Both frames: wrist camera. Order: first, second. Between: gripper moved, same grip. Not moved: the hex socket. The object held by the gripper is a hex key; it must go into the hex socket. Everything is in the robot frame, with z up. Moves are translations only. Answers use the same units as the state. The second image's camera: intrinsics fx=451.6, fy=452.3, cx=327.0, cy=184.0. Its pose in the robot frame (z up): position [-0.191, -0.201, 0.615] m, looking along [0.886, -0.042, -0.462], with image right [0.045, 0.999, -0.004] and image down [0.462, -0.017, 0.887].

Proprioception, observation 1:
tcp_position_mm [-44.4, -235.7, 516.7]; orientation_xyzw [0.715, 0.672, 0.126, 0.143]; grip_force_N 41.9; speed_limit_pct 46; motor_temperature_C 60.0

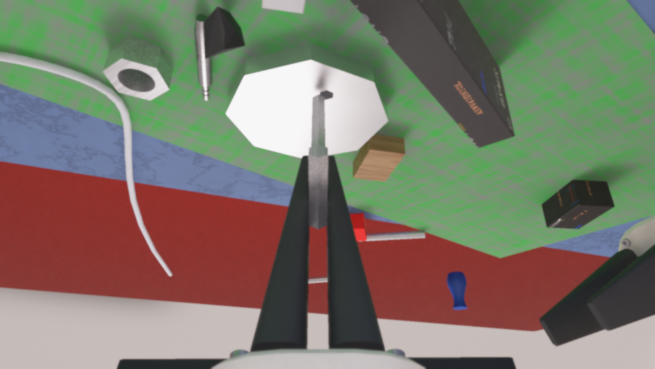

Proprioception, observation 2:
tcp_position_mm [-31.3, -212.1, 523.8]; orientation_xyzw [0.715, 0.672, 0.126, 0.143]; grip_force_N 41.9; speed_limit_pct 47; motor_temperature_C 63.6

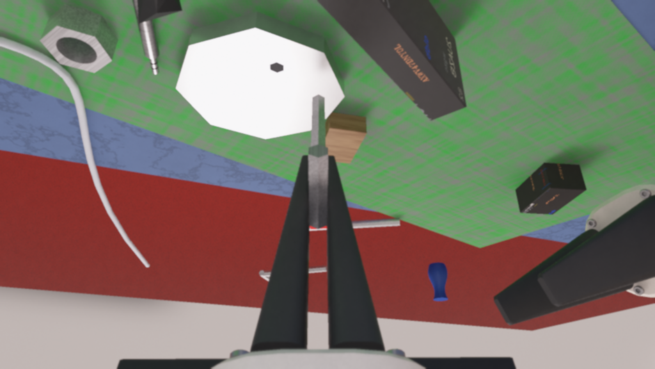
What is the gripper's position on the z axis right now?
523.8
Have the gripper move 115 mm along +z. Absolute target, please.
[-31.3, -212.1, 638.8]
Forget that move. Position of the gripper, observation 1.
[-44.4, -235.7, 516.7]
